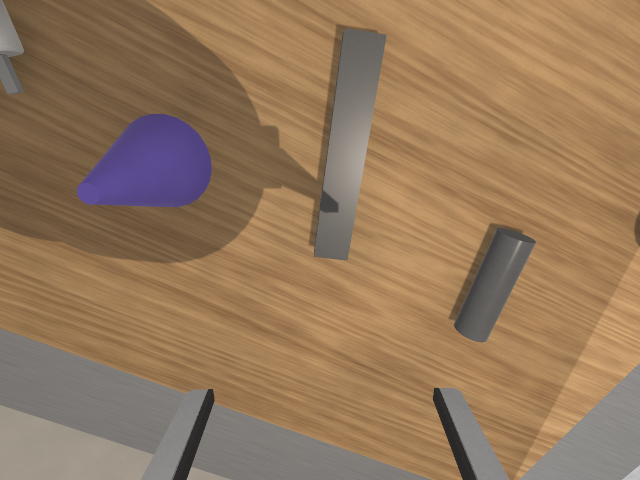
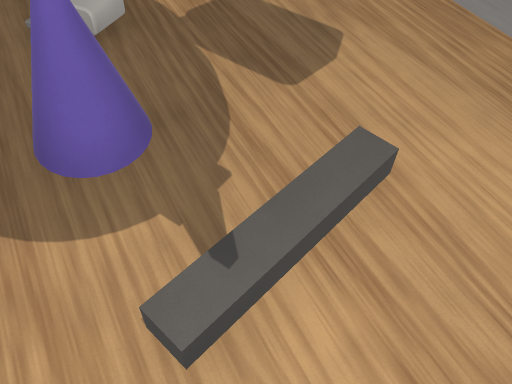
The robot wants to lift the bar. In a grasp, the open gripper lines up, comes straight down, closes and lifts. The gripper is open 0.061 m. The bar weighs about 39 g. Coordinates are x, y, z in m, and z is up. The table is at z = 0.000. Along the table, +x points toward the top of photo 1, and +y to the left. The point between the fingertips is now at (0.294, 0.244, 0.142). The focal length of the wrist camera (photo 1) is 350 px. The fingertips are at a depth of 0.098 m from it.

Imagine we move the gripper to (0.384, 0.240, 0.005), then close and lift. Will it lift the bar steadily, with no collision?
Yes

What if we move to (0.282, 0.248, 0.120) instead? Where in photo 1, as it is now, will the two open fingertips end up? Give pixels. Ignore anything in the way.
(224, 370) and (398, 369)

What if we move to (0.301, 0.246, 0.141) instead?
(204, 371) and (426, 369)
